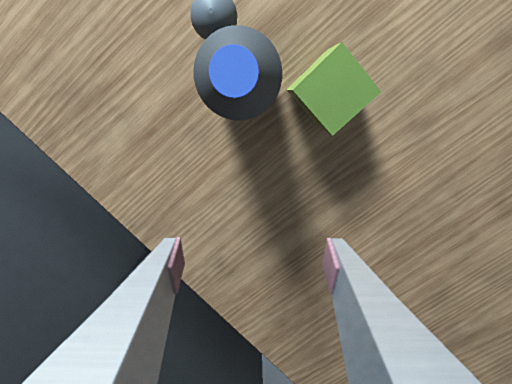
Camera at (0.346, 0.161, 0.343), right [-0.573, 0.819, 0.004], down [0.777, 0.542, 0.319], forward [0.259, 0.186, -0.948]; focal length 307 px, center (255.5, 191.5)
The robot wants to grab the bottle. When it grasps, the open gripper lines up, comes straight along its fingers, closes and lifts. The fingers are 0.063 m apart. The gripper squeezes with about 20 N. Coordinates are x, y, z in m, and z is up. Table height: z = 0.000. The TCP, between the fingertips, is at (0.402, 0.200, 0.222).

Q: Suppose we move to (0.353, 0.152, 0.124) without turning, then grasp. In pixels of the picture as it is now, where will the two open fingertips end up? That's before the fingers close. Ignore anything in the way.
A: (191, 89) and (284, 89)

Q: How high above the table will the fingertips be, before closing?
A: 0.124 m

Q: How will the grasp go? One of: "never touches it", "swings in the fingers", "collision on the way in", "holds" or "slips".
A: holds
